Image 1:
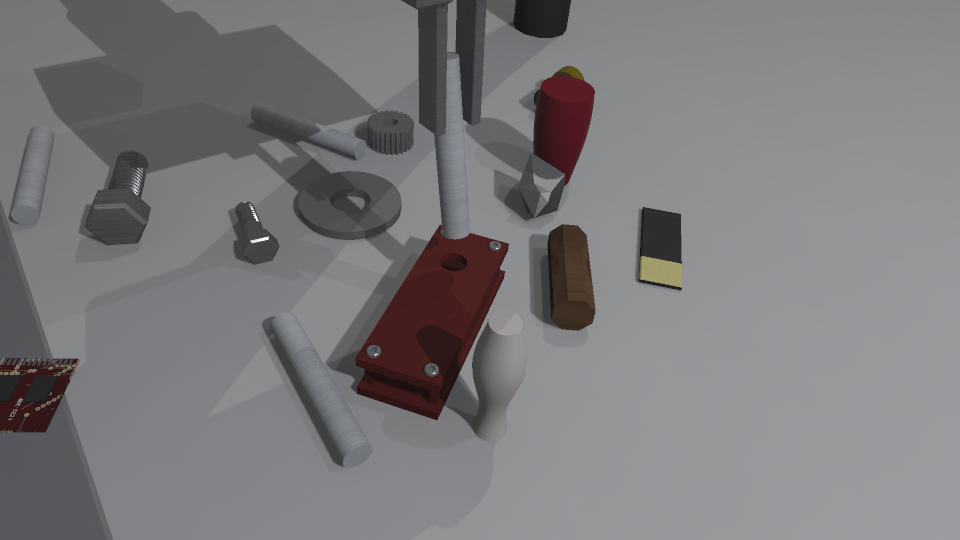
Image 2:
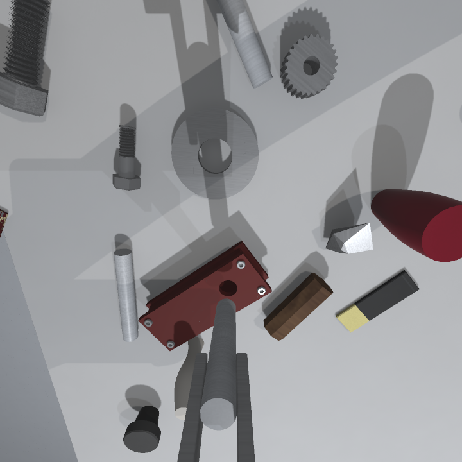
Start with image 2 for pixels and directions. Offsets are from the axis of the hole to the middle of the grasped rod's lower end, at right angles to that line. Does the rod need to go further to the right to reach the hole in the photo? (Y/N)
Y

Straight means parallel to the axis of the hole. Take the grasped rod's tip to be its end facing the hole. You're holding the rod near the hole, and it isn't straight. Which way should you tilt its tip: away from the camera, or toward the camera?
toward

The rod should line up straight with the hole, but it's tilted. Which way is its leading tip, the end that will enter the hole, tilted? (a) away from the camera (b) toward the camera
a

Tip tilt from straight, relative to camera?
11.5° away from the camera.

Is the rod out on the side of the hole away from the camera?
Yes

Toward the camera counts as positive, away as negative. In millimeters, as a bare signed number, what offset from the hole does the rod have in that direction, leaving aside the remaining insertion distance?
-1.7
